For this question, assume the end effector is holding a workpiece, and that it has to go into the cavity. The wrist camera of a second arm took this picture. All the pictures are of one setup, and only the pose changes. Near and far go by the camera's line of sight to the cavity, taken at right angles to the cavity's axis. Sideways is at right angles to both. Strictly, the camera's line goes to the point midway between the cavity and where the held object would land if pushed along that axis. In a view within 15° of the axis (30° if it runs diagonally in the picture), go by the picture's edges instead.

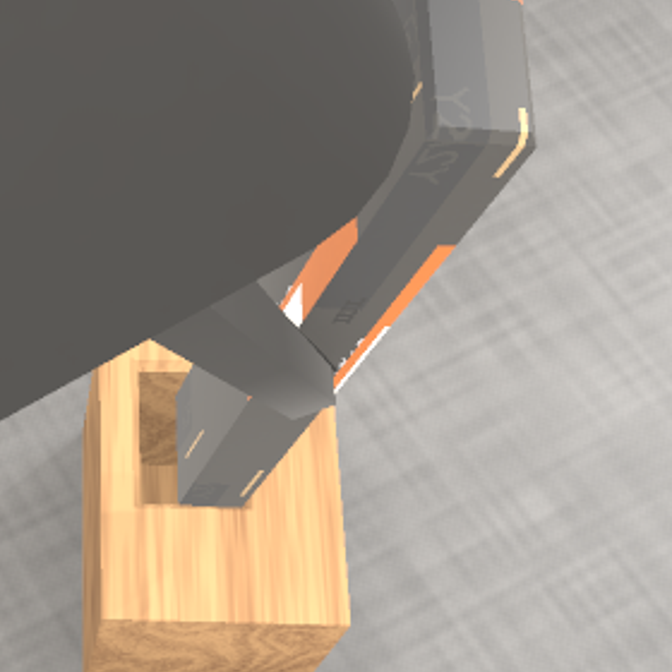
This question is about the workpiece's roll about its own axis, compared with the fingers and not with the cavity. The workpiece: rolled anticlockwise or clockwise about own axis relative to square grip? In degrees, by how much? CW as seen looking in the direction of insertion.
Clockwise, 2 degrees

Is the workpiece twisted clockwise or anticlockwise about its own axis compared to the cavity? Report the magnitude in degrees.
Anticlockwise, 1 degree

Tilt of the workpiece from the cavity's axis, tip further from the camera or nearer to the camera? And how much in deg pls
Further, 3 degrees
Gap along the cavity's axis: 13 mm

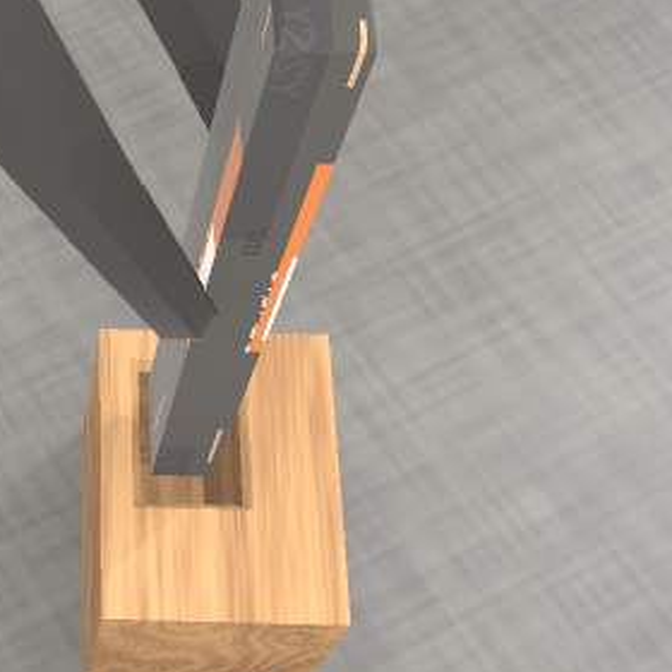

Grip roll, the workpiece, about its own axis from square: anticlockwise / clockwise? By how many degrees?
Anticlockwise, 26 degrees

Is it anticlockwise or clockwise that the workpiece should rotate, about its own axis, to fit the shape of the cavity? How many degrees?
0 degrees

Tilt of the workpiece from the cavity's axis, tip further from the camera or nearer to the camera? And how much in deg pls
0 degrees
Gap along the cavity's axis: 4 mm

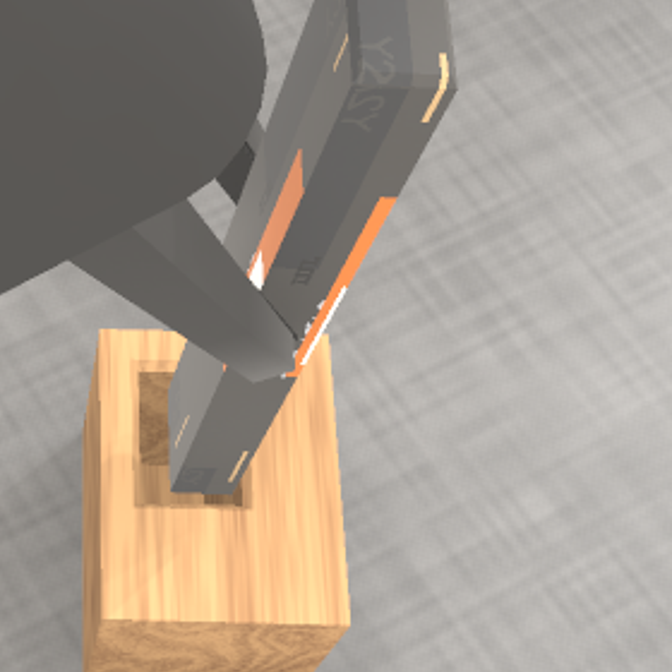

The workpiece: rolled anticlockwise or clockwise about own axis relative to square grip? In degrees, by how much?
0 degrees

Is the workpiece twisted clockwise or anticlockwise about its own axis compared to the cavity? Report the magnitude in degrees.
0 degrees

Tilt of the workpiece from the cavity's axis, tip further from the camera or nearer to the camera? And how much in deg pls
Further, 1 degree
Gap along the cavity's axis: 7 mm

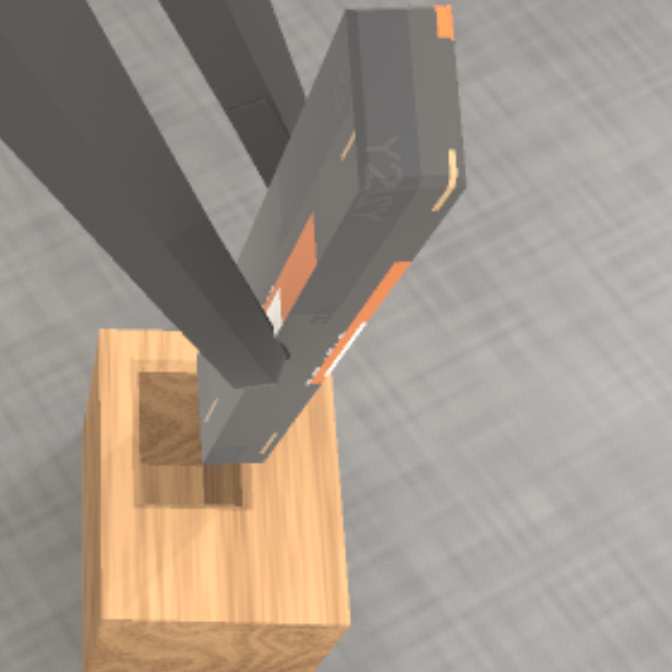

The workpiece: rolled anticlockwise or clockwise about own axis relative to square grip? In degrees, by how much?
Anticlockwise, 23 degrees

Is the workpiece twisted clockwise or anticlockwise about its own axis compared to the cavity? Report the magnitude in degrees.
Anticlockwise, 3 degrees

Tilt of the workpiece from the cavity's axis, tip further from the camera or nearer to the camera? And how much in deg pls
Further, 11 degrees
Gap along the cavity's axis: 7 mm

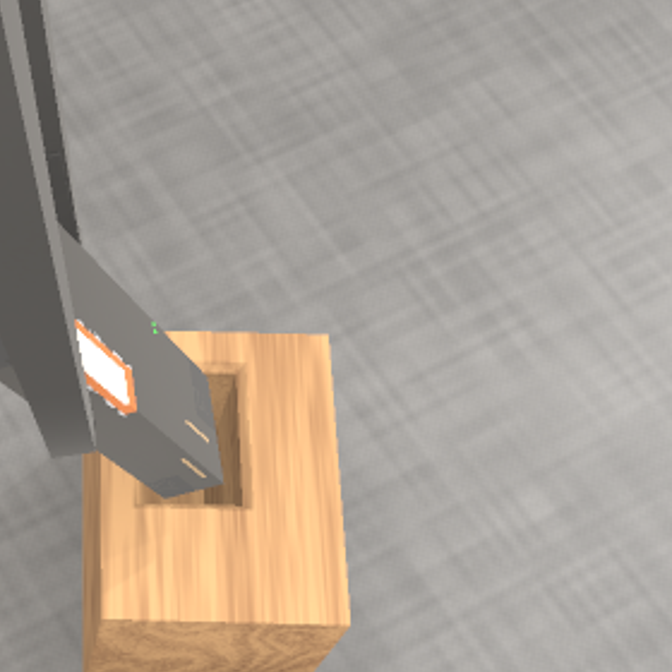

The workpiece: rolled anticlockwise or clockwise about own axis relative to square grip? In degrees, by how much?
Clockwise, 2 degrees

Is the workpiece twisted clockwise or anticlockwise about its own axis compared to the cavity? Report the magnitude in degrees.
Anticlockwise, 6 degrees

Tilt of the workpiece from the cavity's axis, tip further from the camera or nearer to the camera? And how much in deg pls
Further, 19 degrees
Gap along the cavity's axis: 8 mm

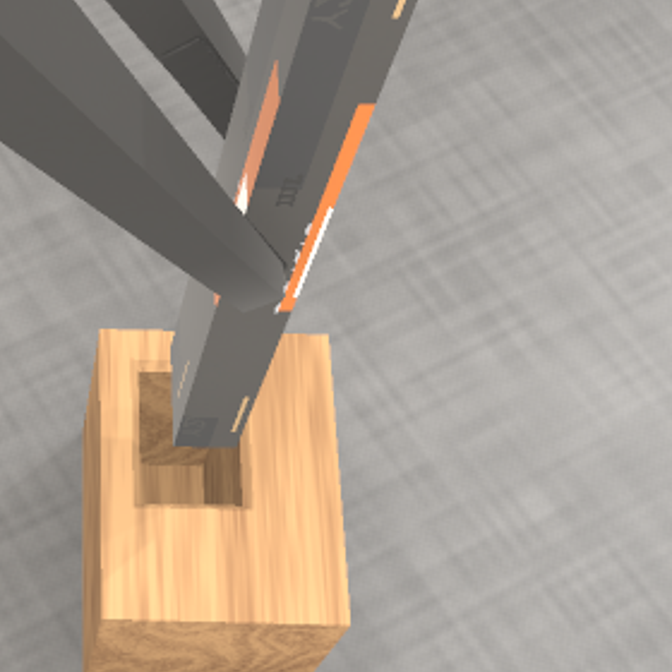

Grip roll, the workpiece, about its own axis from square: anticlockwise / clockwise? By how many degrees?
0 degrees

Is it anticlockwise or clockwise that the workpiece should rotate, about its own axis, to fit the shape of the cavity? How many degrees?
0 degrees

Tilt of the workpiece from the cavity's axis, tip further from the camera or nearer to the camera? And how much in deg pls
0 degrees
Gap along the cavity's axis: 11 mm

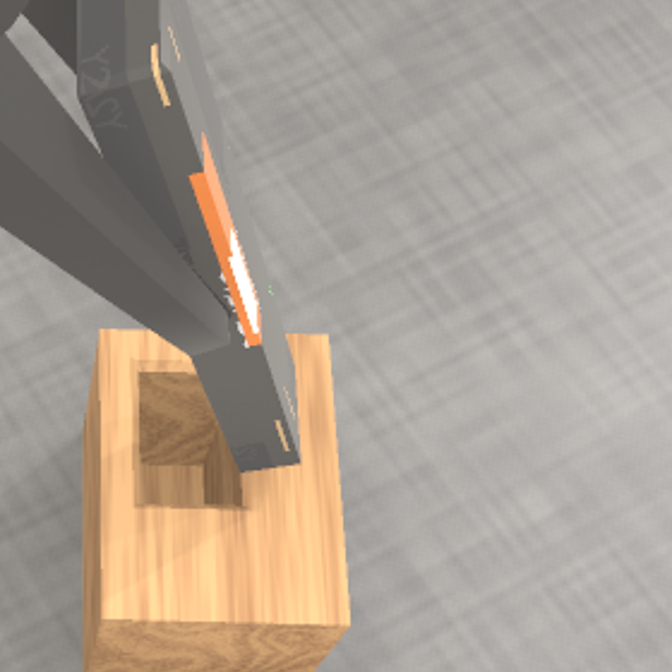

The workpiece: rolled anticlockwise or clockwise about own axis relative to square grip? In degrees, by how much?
0 degrees

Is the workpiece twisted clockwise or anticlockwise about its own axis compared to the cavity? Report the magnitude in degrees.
0 degrees
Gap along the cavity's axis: 3 mm

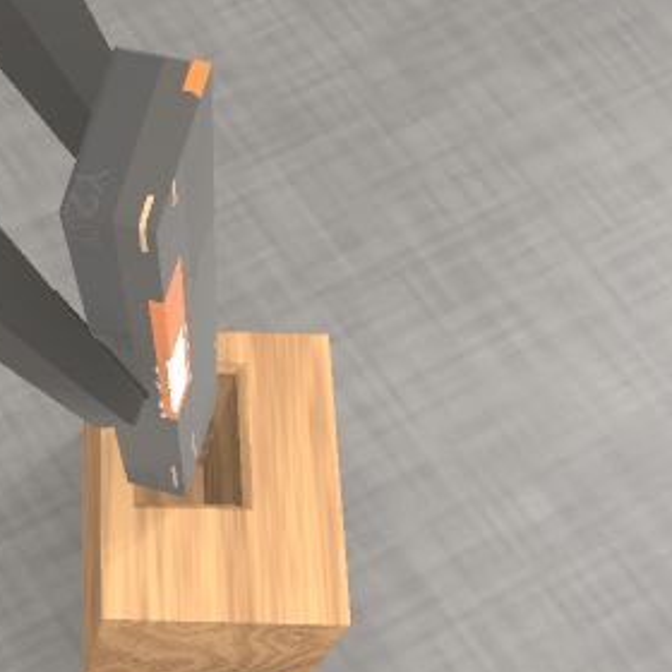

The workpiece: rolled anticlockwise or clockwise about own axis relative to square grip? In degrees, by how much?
Clockwise, 1 degree

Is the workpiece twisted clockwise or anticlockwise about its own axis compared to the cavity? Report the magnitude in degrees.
Clockwise, 18 degrees

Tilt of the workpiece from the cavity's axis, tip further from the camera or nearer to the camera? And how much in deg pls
Further, 12 degrees
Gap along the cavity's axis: 3 mm
